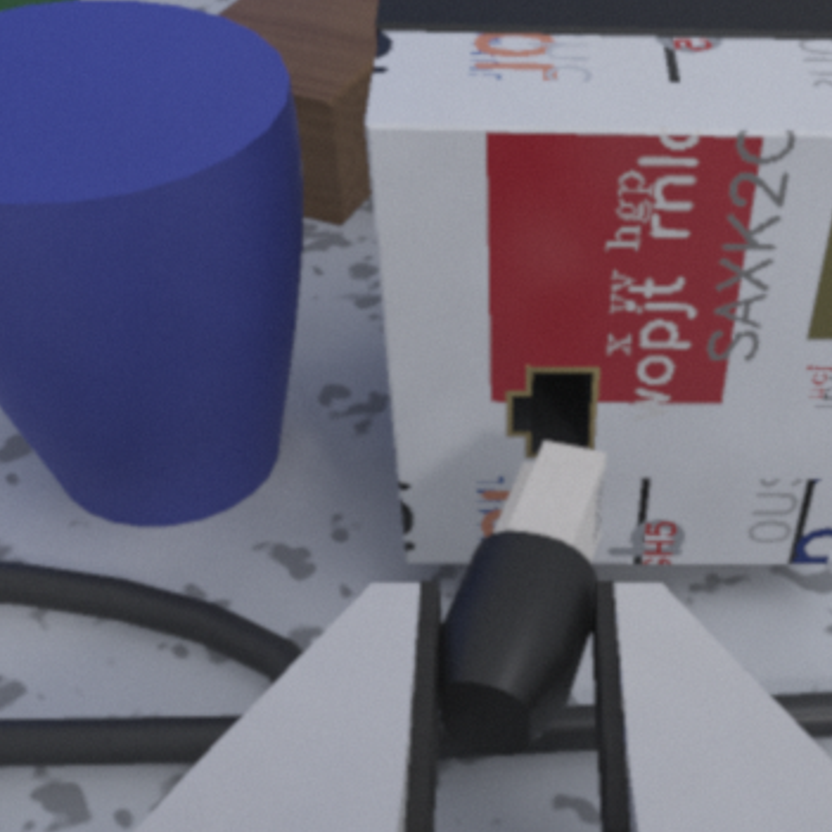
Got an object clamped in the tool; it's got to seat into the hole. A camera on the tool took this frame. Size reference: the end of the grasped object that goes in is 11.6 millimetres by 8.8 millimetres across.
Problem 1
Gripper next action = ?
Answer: Tilt the object's back end 16.0° right, pivoting on its leading end. Move the object 1.1 mm left and 2.3 mm away from the camera. Then push it straight in.
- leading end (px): (573, 488)
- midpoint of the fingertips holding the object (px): (517, 608)
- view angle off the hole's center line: 38.8°
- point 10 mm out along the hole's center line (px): (563, 472)
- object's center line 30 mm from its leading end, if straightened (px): (583, 709)
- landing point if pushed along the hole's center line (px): (570, 398)
